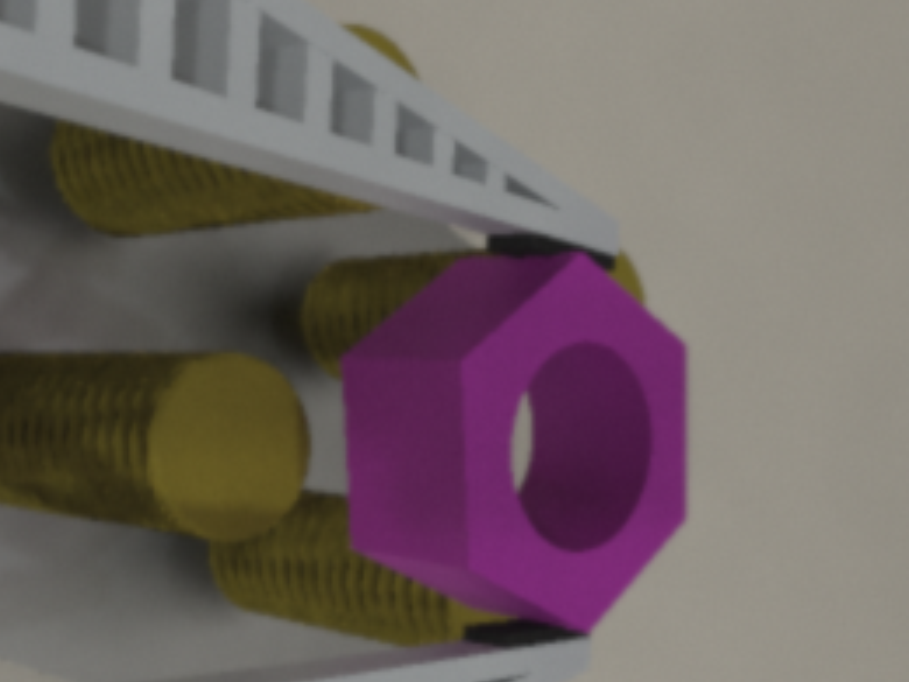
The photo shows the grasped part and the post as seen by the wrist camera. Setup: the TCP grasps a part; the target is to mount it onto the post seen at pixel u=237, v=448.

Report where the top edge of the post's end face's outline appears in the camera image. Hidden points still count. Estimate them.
[242, 359]
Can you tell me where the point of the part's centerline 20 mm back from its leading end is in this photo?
[583, 447]
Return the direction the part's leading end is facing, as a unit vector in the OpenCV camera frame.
[-0.73, -0.11, 0.67]
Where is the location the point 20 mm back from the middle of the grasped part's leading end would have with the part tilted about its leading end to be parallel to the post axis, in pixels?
[583, 445]
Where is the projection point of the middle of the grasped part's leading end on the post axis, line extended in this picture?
[318, 455]
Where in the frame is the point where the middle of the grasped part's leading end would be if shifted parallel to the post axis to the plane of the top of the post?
[382, 432]
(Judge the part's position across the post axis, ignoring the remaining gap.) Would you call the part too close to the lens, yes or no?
No
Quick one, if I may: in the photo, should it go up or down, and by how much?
Down, 3.4 mm
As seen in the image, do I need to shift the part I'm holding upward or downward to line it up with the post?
downward
